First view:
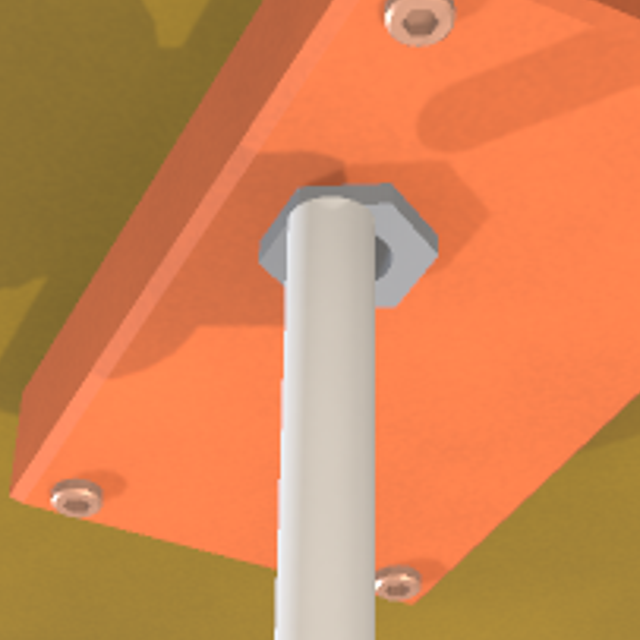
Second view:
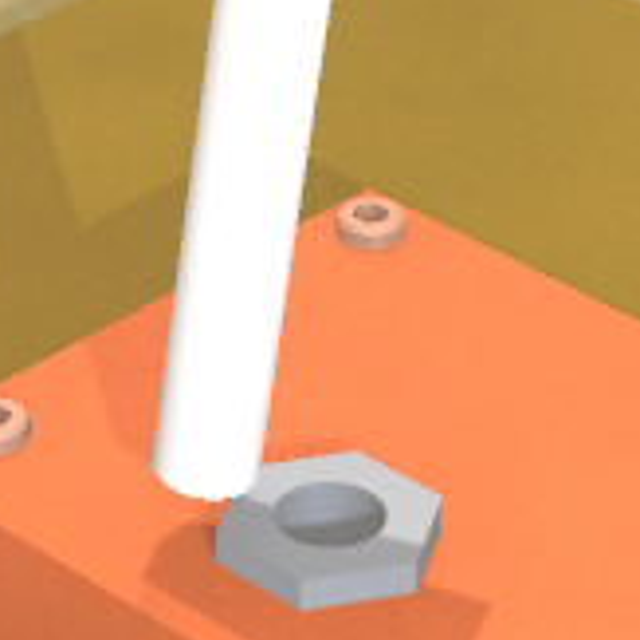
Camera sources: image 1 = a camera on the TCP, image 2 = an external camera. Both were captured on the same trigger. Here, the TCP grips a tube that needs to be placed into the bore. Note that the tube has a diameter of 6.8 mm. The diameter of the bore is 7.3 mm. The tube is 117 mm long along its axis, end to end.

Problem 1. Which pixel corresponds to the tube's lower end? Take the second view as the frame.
(205, 465)
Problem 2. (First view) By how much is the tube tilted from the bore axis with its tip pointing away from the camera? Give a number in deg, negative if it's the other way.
-7.8
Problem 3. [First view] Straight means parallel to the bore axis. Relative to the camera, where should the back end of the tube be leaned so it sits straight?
Toward the camera
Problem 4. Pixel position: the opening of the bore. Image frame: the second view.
(329, 514)
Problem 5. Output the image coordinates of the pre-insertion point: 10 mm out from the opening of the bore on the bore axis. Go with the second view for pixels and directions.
(330, 381)
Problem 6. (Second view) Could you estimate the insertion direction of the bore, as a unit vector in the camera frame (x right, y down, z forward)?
[0.03, 0.87, 0.50]
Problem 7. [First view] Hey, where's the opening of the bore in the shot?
(348, 259)
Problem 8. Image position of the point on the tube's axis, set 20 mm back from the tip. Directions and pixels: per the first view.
(327, 449)
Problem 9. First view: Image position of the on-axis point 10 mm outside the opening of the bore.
(350, 353)
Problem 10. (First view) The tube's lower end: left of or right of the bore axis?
Left
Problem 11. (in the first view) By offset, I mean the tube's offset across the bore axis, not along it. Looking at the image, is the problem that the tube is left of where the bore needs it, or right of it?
It's left of it.
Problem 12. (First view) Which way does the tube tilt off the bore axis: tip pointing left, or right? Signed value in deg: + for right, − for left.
1.3
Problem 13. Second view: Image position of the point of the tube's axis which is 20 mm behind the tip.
(243, 204)
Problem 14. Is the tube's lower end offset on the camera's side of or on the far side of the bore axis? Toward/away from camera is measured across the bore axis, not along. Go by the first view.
Camera's side
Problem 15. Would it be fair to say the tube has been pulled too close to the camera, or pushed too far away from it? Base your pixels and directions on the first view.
pulled
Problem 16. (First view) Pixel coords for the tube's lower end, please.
(331, 222)
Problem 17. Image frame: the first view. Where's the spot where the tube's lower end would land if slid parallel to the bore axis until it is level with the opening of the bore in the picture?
(331, 194)
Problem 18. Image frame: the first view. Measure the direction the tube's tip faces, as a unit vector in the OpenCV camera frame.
[0.02, -0.85, 0.52]
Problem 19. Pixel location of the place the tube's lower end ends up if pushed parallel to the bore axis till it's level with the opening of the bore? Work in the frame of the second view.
(206, 505)
